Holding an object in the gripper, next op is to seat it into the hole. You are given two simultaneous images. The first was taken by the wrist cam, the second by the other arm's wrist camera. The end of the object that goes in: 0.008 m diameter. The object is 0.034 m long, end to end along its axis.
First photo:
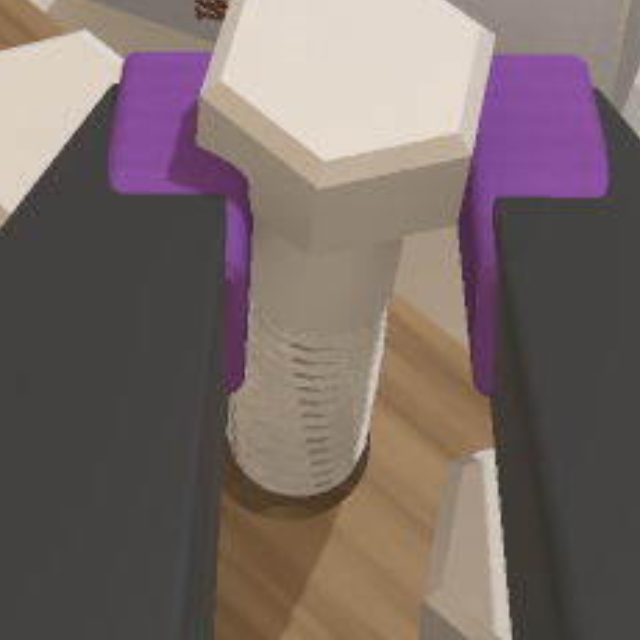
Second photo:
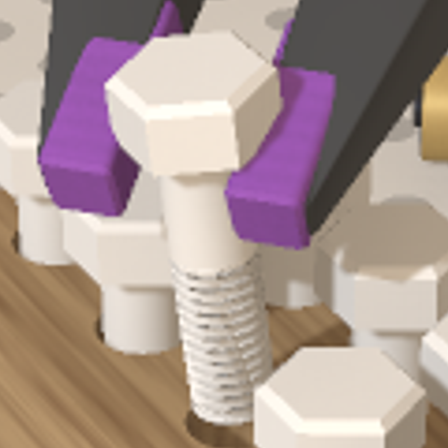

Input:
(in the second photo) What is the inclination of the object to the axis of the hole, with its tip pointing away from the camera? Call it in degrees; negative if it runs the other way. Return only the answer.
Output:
3
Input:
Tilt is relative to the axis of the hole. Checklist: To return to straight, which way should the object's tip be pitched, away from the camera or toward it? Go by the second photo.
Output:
The tip should be pitched 3° toward the camera.
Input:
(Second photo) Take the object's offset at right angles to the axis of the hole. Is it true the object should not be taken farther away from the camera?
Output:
Yes
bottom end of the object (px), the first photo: (295, 436)
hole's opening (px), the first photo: (288, 442)
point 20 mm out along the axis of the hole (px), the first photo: (286, 267)
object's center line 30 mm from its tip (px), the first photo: (344, 107)
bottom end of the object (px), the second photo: (234, 400)
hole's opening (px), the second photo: (236, 421)
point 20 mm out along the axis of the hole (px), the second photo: (235, 227)
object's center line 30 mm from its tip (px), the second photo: (195, 109)
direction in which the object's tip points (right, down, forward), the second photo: [0.11, 0.71, 0.69]
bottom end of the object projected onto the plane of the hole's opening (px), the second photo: (234, 417)
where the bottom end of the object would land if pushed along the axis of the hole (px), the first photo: (295, 450)
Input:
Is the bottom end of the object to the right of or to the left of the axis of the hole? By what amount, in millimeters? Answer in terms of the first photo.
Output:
right, 0.4 mm
